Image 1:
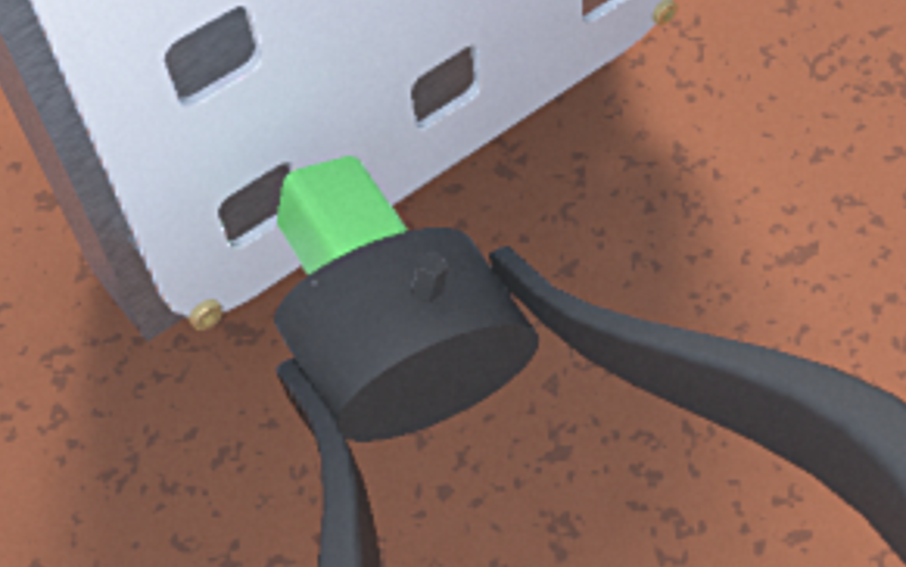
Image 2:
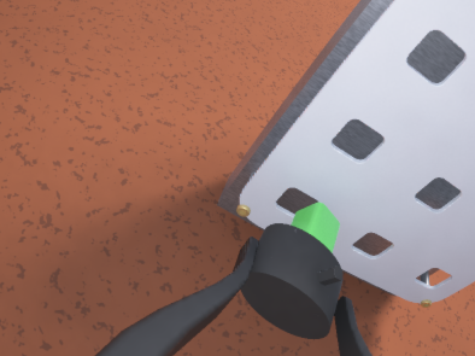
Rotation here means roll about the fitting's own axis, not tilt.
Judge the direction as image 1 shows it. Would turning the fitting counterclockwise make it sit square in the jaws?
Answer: yes
